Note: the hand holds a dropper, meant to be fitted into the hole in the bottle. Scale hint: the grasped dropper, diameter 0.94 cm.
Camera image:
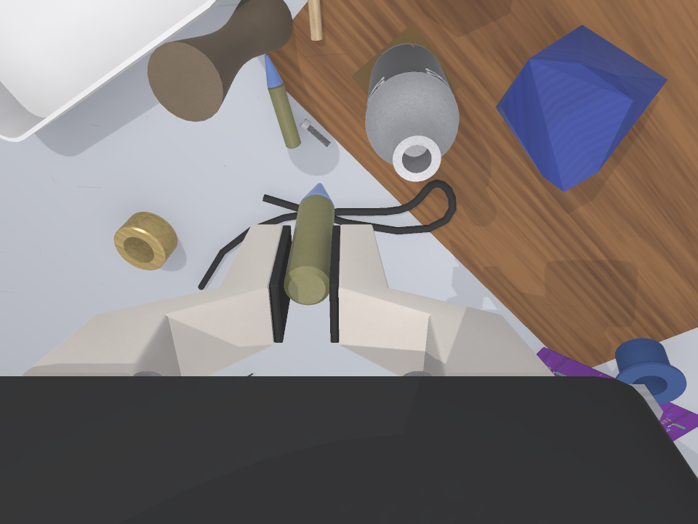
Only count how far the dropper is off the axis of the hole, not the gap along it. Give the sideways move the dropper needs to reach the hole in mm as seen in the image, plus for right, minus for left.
+29.7 mm
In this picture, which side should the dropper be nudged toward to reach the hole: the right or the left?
It should be nudged toward the right.
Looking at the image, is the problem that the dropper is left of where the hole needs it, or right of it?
It's left of it.
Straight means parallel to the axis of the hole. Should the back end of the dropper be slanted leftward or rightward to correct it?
It should be slanted leftward.
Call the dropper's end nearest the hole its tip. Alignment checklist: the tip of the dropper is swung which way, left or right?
left
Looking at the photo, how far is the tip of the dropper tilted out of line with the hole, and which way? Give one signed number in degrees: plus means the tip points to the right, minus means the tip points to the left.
-4°
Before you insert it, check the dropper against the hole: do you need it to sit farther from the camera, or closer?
Farther
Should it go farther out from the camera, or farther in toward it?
Farther out from the camera, 0.6 mm.
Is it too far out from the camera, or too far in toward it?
Too far in toward the camera, 0.6 mm.
